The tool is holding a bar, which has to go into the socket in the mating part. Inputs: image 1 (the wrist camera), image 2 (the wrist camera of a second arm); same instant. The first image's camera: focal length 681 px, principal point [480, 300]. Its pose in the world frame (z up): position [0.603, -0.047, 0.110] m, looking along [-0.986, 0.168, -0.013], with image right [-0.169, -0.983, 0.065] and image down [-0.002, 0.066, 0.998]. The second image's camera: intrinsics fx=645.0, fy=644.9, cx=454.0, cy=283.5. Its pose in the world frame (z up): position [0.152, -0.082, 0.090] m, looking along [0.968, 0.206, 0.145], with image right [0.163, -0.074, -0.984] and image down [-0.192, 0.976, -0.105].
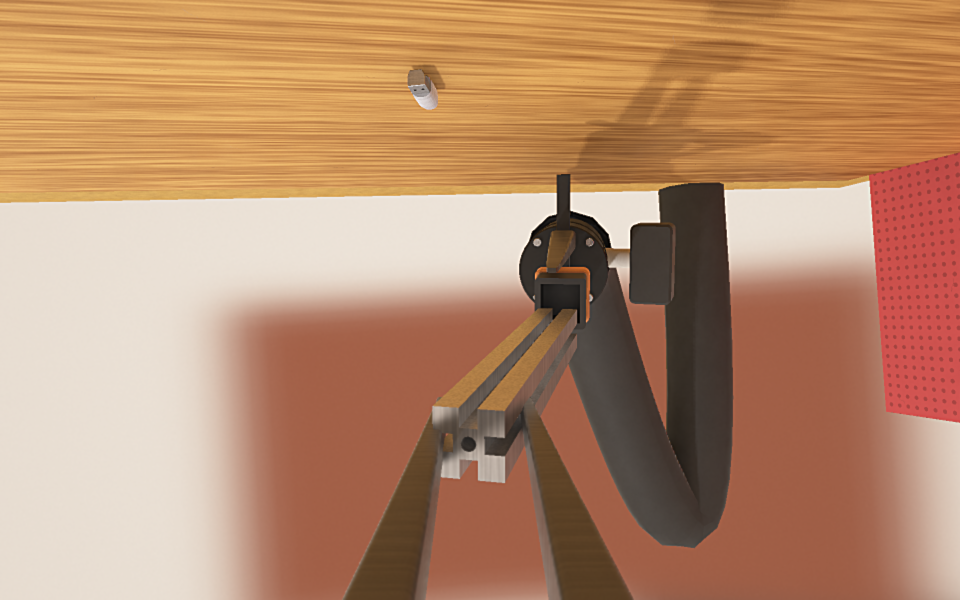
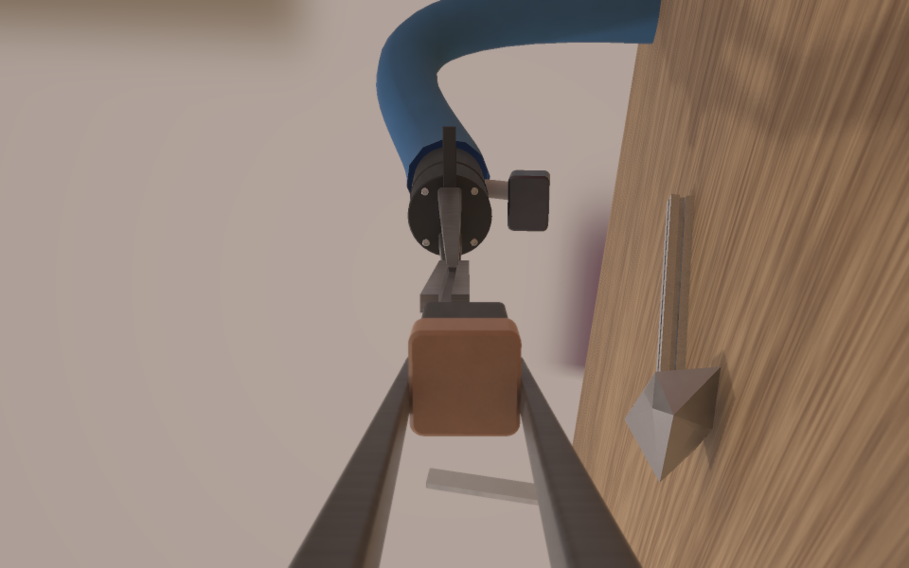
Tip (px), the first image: [557, 327]
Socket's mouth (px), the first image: [560, 303]
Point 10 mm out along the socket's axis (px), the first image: [558, 307]
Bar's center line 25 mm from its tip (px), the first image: [547, 340]
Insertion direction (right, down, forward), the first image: [0.16, -0.15, 0.98]
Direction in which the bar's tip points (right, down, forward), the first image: [0.25, -0.14, 0.96]
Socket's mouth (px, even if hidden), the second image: [464, 341]
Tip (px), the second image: [444, 319]
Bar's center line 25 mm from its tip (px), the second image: [447, 306]
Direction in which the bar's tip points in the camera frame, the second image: [-0.02, 0.12, -0.99]
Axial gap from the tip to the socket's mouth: 23 mm
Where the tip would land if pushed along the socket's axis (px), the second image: [442, 341]
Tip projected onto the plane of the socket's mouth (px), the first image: [560, 317]

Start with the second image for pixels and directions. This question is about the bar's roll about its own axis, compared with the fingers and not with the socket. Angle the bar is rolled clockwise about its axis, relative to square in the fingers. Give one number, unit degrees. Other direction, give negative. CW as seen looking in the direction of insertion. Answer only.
0

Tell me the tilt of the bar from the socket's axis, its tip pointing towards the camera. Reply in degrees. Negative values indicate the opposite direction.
5

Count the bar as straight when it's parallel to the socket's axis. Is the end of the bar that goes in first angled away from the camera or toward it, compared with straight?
toward

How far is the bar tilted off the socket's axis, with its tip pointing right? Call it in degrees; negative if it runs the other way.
-1

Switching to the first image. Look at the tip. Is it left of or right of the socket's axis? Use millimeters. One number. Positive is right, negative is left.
0
